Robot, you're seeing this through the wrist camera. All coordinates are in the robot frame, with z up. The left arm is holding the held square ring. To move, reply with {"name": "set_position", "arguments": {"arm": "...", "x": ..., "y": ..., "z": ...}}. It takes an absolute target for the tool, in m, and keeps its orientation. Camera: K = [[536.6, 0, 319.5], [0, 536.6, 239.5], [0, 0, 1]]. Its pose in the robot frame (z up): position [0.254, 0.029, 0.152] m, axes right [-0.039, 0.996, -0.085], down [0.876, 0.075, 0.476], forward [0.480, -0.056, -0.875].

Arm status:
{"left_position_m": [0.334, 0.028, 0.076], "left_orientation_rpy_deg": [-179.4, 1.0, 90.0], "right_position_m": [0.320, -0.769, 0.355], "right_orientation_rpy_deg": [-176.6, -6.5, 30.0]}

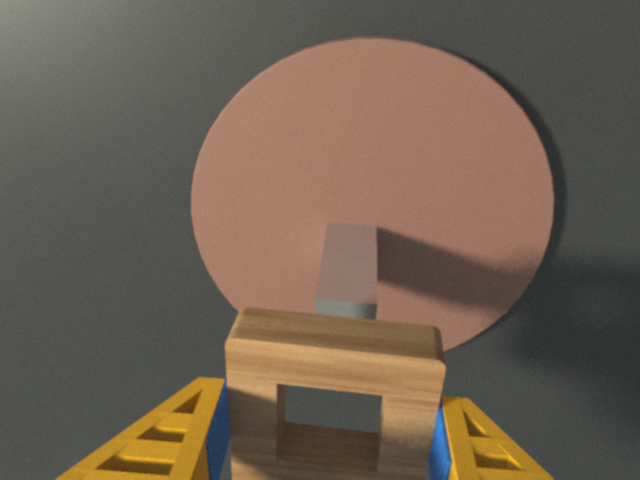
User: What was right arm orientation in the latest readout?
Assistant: [-176.6, -6.5, 30.0]

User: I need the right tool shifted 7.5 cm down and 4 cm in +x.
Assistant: {"name": "set_position", "arguments": {"arm": "right", "x": 0.360, "y": -0.769, "z": 0.280}}

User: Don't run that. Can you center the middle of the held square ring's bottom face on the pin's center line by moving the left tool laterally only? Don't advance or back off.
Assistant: {"name": "set_position", "arguments": {"arm": "left", "x": 0.334, "y": 0.029, "z": 0.076}}
